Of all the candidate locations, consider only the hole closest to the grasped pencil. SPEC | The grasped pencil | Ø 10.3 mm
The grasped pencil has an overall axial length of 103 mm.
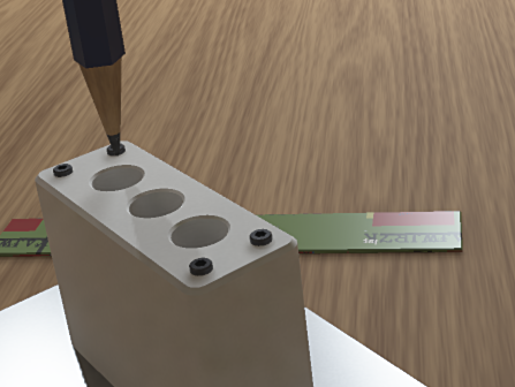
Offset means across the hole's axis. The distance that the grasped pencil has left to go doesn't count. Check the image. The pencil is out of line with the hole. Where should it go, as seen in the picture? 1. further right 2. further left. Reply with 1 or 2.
2
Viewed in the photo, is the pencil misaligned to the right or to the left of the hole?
Right
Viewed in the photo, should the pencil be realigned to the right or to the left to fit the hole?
Left
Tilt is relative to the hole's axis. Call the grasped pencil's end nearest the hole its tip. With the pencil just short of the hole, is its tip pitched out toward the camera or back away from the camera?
Back away from the camera
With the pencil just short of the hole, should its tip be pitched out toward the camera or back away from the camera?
Out toward the camera
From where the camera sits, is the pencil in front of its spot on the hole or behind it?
behind
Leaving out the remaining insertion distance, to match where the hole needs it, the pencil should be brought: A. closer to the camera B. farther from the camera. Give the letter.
A
